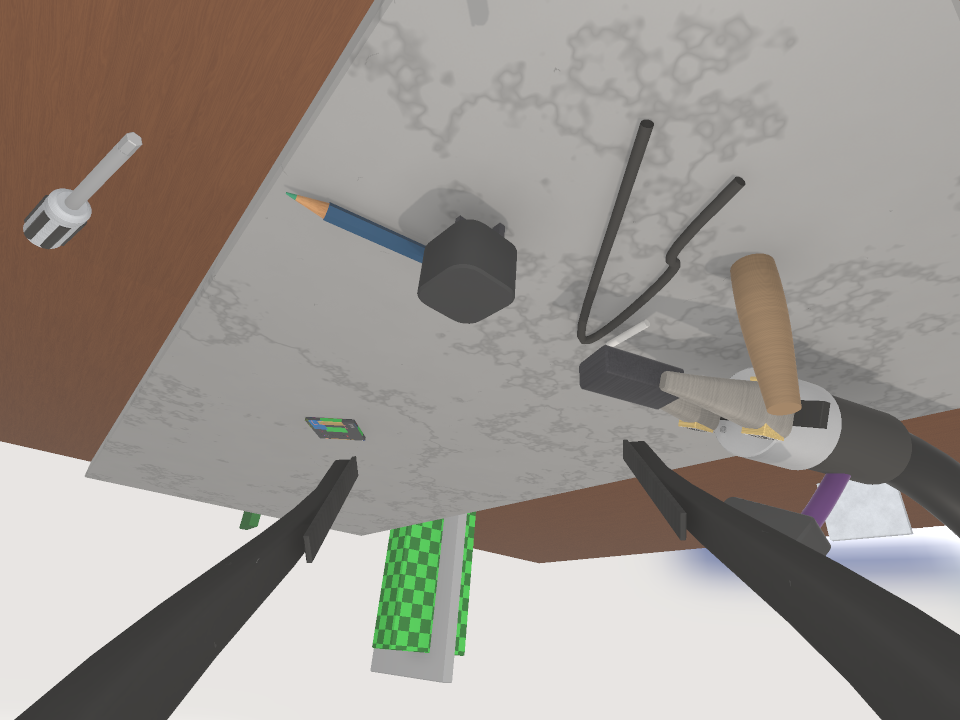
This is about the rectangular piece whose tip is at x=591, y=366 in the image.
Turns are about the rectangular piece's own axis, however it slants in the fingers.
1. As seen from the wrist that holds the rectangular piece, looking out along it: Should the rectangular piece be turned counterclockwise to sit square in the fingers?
Yes

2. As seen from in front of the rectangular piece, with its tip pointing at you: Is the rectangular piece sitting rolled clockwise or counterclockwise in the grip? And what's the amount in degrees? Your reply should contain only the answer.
24.5° counterclockwise

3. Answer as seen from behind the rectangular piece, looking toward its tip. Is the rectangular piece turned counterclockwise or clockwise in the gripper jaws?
Clockwise
